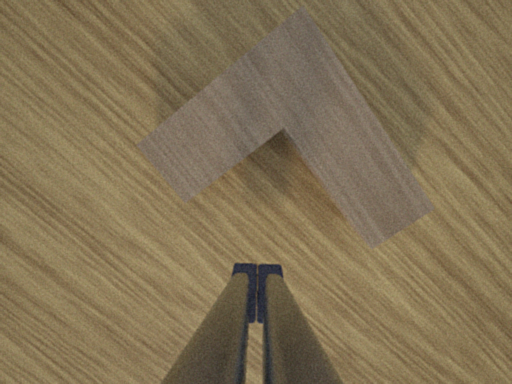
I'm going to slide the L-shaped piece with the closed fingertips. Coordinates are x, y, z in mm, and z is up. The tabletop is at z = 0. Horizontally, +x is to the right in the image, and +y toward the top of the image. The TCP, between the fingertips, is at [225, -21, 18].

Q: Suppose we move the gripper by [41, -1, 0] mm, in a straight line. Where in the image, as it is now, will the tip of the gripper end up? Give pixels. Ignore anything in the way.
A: [351, 278]

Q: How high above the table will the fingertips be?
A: 18 mm

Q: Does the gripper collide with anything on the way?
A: No.

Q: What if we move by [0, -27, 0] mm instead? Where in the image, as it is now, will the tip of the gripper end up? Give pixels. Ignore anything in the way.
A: [257, 328]
